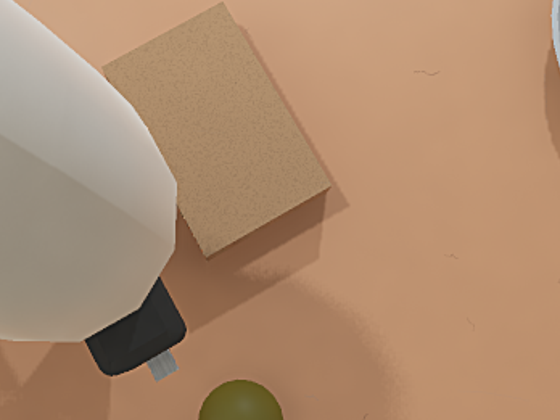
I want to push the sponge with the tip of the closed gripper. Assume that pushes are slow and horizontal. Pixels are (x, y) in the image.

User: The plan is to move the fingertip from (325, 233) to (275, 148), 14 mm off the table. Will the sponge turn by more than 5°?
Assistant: Yes
